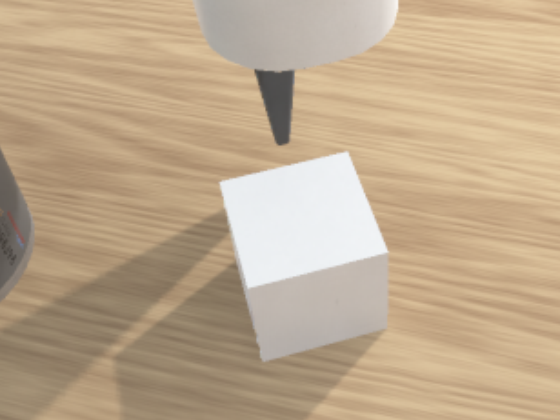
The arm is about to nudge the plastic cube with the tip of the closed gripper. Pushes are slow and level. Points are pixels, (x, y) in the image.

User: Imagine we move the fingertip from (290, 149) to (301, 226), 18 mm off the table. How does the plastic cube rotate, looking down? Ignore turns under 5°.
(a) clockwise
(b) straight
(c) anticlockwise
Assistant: b
